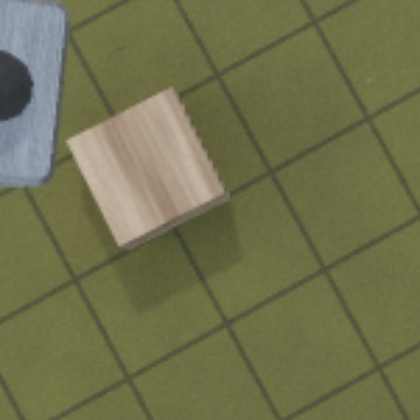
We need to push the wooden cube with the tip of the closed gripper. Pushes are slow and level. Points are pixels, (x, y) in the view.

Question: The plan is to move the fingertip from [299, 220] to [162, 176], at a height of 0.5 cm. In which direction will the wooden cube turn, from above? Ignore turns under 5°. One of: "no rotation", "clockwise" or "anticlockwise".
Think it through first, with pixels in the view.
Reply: In the view, it goes mostly left.
The center of mass is at [150, 170].
The push's line passes through the center of mass.
Pushing left, through the center of mass, slides it with almost no turn.
Answer: no rotation
